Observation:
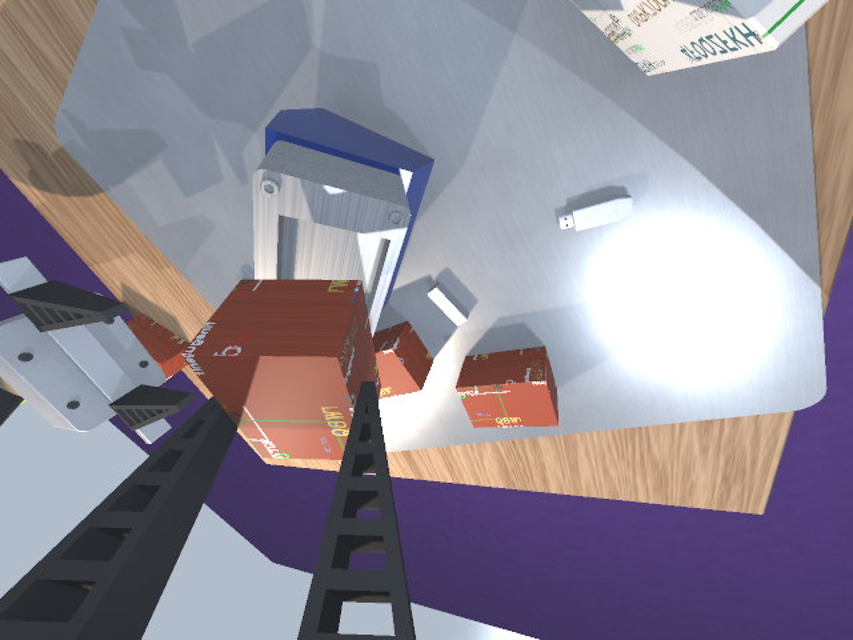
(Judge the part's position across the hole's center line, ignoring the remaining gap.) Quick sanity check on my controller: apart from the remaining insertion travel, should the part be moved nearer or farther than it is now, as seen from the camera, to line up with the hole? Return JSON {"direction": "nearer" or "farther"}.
{"direction": "nearer"}
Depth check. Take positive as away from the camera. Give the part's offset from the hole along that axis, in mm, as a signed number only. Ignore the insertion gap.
+7
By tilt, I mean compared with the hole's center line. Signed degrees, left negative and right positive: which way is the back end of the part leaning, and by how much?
-10.1°
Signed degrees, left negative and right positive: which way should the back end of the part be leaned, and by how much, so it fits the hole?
+10.1°
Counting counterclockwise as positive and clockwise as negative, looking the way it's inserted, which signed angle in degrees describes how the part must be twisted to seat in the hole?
-19.6°
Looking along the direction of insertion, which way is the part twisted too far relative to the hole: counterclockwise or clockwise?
counterclockwise
